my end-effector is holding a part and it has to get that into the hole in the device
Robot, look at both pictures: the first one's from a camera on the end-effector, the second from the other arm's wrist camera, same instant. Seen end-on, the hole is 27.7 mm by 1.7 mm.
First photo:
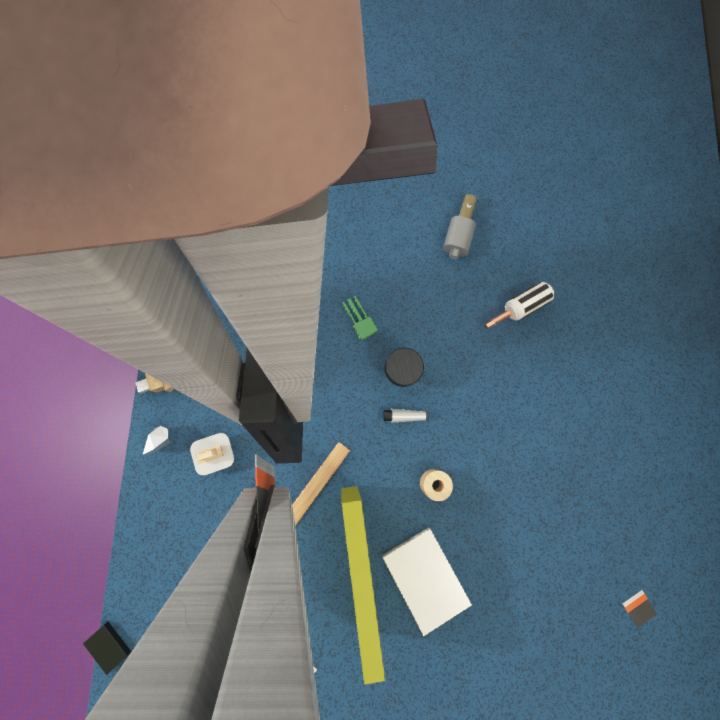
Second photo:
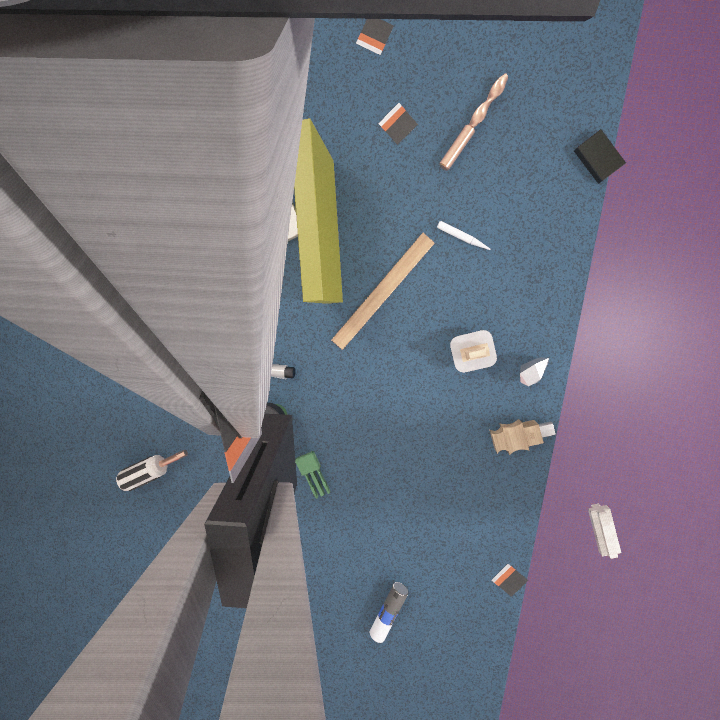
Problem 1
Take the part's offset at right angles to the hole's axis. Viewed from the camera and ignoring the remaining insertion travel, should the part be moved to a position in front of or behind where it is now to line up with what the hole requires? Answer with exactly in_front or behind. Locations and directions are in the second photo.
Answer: behind

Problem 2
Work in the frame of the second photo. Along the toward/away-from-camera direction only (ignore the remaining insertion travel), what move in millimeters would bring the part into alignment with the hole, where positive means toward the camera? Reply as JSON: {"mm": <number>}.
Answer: {"mm": -4}

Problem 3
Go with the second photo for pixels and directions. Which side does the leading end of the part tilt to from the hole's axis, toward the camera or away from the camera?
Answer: Toward

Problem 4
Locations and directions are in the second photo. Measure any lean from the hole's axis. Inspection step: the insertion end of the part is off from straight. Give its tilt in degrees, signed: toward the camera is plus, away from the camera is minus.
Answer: 7°

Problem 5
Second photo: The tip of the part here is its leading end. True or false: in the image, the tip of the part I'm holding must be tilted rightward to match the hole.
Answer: False

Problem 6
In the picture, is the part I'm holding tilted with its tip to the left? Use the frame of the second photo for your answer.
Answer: No

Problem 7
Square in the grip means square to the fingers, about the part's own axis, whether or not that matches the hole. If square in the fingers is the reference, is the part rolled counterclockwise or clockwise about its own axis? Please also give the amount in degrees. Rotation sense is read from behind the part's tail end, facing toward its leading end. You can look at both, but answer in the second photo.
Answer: 0 degrees

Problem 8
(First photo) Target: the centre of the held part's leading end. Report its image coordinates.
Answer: (265, 461)

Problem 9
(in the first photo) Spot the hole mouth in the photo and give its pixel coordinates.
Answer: (270, 442)

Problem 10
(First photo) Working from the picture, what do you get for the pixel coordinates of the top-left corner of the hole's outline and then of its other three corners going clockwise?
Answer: (259, 431), (264, 430), (280, 452), (276, 452)

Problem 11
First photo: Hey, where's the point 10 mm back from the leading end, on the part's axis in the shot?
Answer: (266, 489)

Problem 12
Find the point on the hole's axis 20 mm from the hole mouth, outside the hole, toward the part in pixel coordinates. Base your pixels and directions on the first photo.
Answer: (266, 497)

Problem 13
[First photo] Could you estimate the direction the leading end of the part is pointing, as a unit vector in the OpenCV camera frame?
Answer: [-0.14, -0.91, 0.39]

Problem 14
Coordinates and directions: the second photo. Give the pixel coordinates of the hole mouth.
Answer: (253, 467)

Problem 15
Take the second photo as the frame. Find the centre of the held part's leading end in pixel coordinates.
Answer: (248, 455)

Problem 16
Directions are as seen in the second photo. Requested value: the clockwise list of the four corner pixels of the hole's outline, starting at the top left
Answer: (262, 441), (267, 441), (241, 499), (235, 499)

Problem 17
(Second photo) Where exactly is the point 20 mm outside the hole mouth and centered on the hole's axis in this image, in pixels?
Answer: (246, 416)

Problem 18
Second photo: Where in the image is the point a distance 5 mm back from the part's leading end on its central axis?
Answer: (245, 441)

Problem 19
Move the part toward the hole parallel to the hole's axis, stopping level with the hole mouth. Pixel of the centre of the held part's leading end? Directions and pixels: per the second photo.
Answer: (251, 475)

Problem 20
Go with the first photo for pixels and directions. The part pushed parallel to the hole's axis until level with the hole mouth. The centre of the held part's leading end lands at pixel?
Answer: (266, 439)

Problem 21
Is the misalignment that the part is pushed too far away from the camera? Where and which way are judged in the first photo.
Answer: No

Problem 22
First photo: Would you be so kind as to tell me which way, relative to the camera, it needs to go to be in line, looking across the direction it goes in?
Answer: Away from the camera
